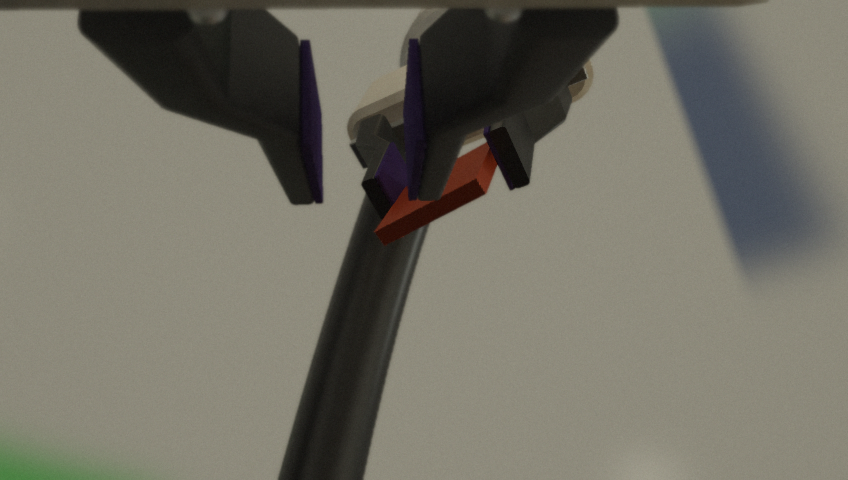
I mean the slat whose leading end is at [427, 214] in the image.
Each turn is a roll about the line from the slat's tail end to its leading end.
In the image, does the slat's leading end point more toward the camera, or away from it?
toward
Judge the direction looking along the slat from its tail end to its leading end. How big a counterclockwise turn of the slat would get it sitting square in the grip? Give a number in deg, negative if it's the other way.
8
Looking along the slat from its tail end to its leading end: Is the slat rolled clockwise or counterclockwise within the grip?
clockwise
